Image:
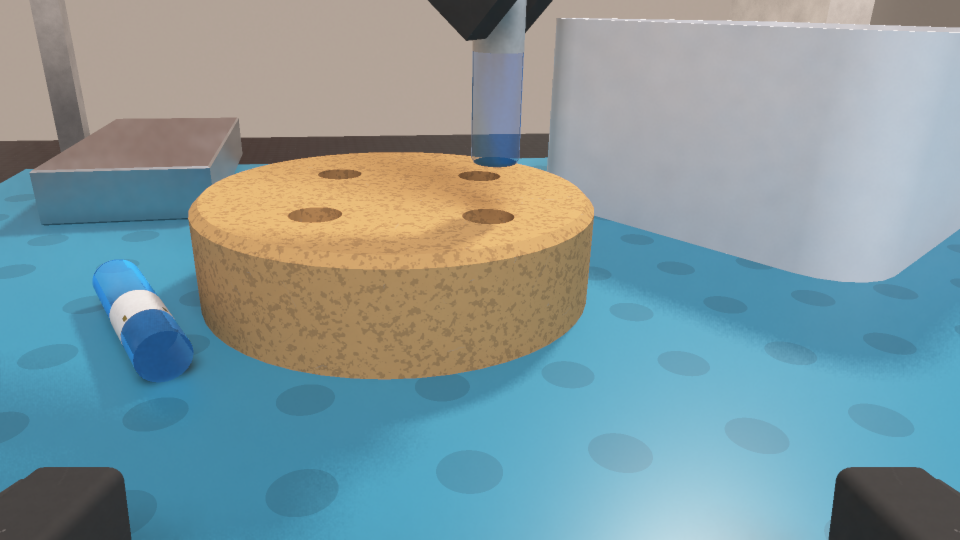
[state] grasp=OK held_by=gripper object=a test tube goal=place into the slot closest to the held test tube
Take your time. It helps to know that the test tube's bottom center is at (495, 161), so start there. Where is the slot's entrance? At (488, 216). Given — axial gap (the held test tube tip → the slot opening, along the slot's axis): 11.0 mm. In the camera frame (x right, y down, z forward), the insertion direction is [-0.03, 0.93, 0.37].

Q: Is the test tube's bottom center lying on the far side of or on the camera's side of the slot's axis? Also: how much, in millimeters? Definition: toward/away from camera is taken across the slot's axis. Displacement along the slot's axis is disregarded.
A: far side, 2 mm

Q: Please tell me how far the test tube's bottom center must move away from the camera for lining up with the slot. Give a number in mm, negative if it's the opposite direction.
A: -2

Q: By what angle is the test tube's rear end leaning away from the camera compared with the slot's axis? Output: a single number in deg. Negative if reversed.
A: -1.4

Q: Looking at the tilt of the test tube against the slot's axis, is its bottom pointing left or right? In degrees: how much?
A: right, 0.3 deg
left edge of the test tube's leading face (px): (473, 161)
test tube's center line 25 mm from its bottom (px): (498, 33)
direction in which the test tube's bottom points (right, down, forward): [-0.02, 0.92, 0.39]
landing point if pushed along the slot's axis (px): (493, 213)
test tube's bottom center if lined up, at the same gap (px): (489, 164)
